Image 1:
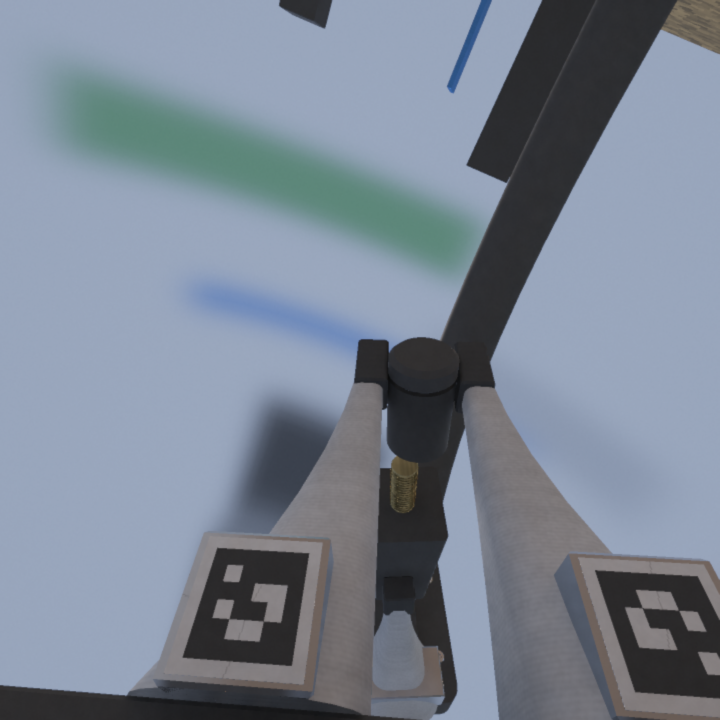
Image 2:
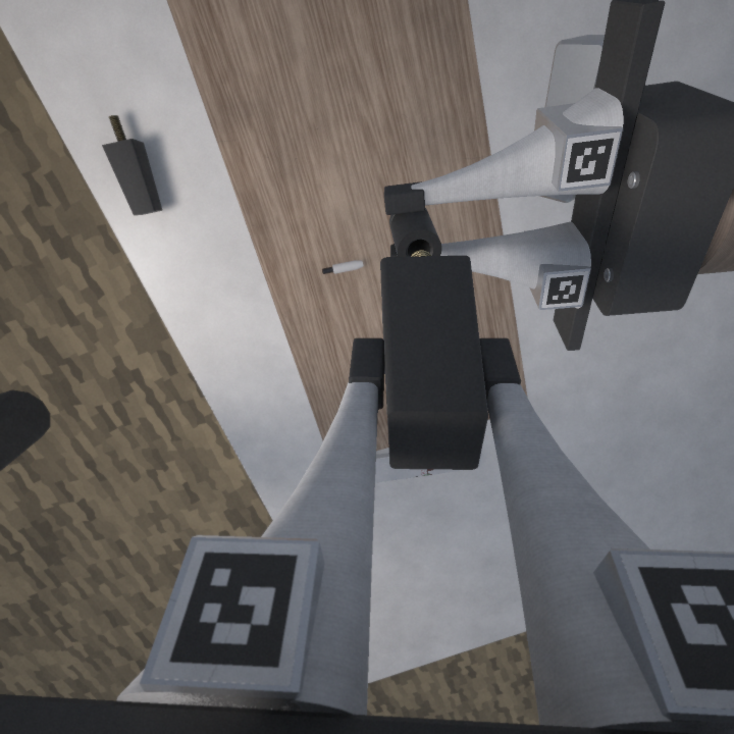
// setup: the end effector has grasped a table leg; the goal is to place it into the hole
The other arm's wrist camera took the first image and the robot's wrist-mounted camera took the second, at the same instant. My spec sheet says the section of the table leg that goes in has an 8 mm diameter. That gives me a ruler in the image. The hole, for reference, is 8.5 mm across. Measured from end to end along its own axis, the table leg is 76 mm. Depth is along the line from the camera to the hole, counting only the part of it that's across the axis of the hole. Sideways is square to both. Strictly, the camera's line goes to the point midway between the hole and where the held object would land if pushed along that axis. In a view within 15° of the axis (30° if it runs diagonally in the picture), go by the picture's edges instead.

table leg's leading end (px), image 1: (404, 464)
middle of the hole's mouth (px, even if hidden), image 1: (416, 439)
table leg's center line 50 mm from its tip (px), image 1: (399, 543)
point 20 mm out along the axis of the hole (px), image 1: (413, 487)
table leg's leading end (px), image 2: (421, 260)
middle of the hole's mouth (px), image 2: (419, 251)
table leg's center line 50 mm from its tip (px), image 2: (428, 358)
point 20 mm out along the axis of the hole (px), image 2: (429, 279)
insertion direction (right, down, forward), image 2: [-0.07, -0.66, 0.75]
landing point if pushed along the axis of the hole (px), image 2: (415, 244)
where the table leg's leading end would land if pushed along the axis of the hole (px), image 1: (406, 435)

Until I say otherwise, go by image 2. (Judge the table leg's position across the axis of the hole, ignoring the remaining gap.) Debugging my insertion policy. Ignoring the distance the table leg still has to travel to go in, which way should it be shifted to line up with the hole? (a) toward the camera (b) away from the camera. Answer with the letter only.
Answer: b

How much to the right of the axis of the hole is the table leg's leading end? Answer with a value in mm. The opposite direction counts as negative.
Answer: -0.5

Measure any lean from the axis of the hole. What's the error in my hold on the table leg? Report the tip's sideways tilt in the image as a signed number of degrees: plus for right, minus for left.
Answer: 7°
